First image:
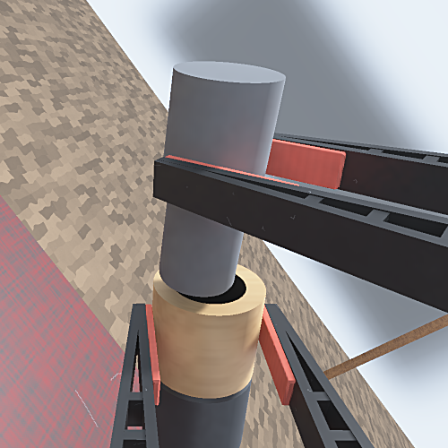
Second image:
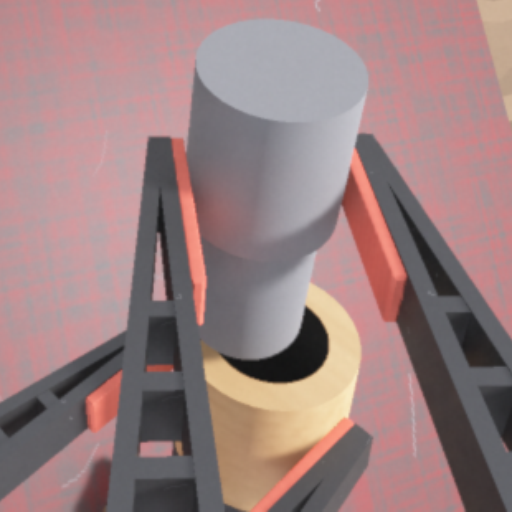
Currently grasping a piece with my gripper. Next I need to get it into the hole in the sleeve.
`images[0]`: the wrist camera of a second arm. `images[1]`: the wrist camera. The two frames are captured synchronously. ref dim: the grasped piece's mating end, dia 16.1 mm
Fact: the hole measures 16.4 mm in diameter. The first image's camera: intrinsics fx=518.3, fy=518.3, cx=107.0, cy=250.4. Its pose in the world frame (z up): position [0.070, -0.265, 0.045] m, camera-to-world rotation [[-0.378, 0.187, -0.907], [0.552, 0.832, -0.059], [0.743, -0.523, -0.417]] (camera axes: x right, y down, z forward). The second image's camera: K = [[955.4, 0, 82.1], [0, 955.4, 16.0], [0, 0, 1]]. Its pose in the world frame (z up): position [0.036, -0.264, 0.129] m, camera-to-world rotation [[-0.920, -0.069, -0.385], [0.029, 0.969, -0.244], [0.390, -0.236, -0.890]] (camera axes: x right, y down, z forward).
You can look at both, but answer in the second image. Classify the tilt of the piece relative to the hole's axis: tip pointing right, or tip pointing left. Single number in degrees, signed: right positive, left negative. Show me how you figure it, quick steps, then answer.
Tip at (241, 312)
30 mm back along its center line: (267, 150)
If it were straight, that would be at (261, 141)
The difference has a component of 6.9 px right
At about 8.34 px/mm, that's 6.9 / 8.34 = 0.8 mm
Its rear end leans asin(0.8 / 30) = 2° that way, so its tip points left
Answer: -2
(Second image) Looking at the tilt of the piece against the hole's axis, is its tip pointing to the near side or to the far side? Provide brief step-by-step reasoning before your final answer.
If it were straight, the piece would be seen about 43° from end-on
It's seen about 40° from end-on
Its rear end leans 43 - 40 = 3° to the near side, so its tip points to the far side
Answer: far side
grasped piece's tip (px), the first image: (195, 276)
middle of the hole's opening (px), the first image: (208, 283)
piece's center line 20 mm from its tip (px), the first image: (209, 191)
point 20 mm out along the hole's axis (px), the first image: (217, 200)
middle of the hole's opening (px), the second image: (269, 334)
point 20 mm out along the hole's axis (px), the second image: (285, 227)
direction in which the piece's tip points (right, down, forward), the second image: [-0.01, 0.83, 0.56]
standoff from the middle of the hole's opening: 3.2 mm
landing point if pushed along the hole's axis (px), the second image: (239, 328)
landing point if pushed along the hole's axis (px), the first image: (194, 289)
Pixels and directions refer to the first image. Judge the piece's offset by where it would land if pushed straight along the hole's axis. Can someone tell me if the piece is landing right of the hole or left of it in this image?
It's landing left of it.
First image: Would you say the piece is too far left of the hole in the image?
Yes
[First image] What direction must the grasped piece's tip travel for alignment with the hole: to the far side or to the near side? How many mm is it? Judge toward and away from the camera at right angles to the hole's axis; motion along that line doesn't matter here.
3.0 mm to the far side
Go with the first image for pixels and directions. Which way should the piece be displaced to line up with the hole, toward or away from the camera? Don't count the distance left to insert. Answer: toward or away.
away
